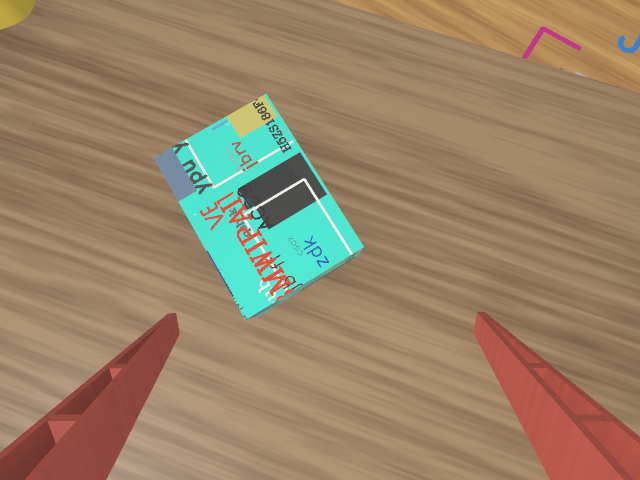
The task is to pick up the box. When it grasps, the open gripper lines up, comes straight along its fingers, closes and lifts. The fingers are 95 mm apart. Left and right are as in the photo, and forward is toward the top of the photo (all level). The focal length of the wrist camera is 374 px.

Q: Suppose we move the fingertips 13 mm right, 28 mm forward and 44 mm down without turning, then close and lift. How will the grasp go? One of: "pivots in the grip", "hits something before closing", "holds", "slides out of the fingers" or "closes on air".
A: hits something before closing
